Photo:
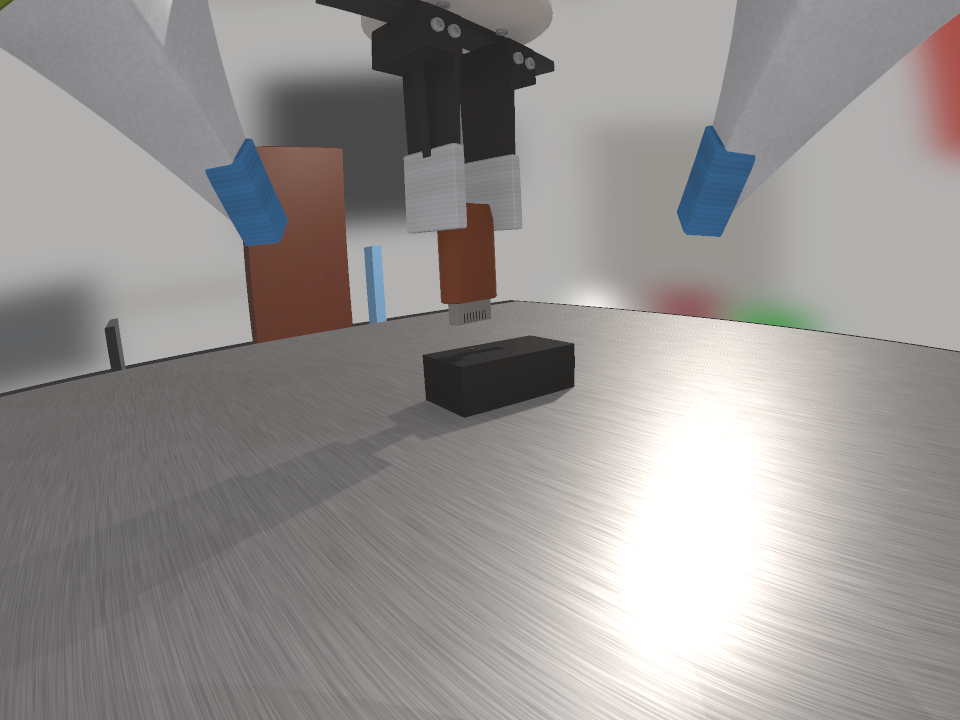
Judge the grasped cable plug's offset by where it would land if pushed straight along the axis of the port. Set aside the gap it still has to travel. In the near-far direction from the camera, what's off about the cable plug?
It's too far from the camera.
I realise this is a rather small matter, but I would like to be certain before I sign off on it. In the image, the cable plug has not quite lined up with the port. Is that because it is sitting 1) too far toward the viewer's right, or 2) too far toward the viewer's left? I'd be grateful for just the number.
2
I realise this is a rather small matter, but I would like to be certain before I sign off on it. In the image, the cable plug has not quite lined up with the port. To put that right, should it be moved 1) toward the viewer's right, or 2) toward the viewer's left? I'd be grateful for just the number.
1
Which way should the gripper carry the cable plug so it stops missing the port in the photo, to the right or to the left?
It should carry it to the right.
